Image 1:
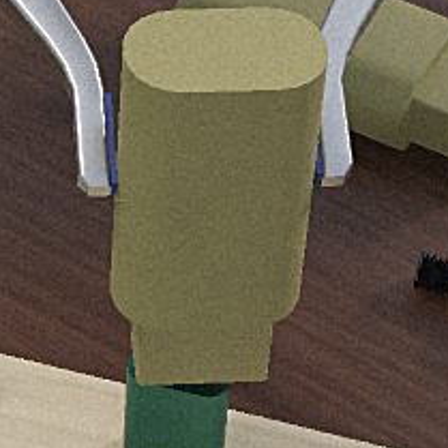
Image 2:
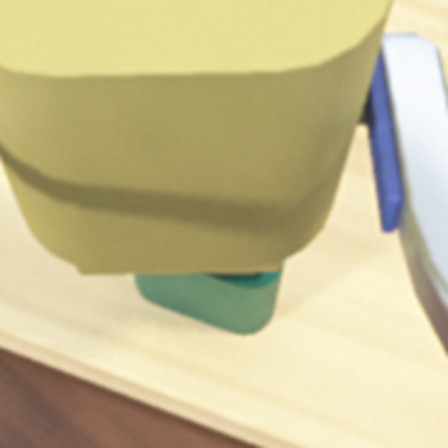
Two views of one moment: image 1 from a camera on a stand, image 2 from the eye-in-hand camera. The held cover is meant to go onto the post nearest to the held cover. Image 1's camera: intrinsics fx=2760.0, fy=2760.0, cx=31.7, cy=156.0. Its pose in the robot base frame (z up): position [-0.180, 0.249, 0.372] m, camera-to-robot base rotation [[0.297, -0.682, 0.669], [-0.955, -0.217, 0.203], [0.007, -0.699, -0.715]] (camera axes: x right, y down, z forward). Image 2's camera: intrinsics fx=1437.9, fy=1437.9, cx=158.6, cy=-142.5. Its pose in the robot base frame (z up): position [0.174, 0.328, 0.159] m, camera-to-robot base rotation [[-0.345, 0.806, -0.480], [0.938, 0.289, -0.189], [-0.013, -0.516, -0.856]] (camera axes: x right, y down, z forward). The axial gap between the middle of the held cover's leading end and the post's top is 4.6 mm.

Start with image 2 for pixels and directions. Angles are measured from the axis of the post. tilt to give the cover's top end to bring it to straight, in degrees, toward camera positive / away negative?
-2°
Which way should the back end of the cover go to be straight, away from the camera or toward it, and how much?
Away from the camera, 2 degrees.
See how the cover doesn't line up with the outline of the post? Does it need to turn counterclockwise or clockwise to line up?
clockwise
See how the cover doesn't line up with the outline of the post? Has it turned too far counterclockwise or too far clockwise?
counterclockwise
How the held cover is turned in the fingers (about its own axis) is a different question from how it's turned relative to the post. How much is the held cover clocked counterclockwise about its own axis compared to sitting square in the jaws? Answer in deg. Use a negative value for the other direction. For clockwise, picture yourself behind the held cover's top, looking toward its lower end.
0
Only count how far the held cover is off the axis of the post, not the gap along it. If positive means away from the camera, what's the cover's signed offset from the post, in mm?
+1 mm
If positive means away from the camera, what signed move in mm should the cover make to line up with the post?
-1 mm
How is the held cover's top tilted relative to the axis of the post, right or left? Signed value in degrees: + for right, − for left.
-1
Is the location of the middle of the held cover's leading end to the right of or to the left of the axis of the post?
Left
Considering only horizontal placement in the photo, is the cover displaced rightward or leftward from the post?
It's displaced leftward.
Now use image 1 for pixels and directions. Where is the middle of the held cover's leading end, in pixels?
(198, 358)
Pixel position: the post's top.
(178, 372)
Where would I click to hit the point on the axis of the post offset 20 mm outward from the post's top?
(183, 297)
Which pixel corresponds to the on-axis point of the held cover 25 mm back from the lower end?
(207, 258)
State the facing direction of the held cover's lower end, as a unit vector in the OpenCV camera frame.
[-0.02, 0.72, 0.69]
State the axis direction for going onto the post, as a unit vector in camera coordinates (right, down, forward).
[-0.01, 0.70, 0.72]
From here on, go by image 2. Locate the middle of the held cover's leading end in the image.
(178, 218)
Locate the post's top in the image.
(206, 237)
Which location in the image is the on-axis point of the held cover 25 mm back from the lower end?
(175, 150)
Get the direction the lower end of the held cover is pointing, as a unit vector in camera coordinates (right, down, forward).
[0.03, 0.49, 0.87]
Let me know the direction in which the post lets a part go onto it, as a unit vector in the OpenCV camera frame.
[0.01, 0.52, 0.86]
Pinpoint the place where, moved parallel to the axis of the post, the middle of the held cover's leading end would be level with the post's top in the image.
(178, 231)
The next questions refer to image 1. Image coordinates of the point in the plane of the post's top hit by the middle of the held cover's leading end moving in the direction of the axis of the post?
(197, 375)
